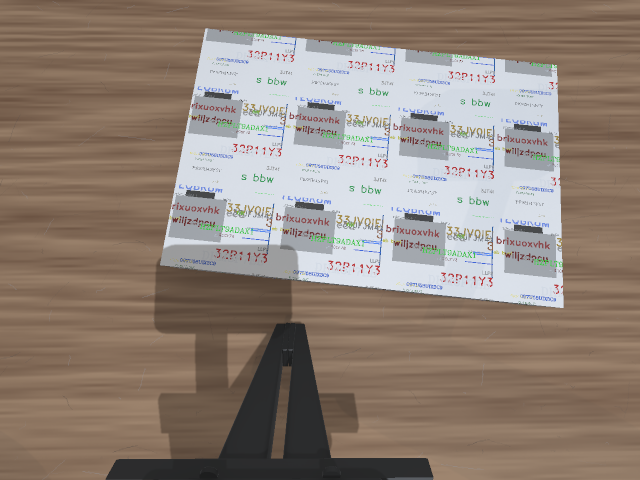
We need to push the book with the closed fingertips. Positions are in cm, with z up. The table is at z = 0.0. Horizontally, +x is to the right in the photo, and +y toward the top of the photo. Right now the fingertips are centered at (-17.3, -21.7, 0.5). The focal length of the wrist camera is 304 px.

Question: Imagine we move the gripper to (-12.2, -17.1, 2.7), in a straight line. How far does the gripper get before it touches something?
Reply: About 2.9 cm

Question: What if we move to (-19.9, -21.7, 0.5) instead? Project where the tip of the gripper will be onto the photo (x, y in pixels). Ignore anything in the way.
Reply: (238, 330)

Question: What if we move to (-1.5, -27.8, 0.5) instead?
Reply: (619, 460)

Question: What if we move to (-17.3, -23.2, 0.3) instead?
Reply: (290, 359)

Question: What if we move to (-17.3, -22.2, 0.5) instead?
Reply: (290, 339)
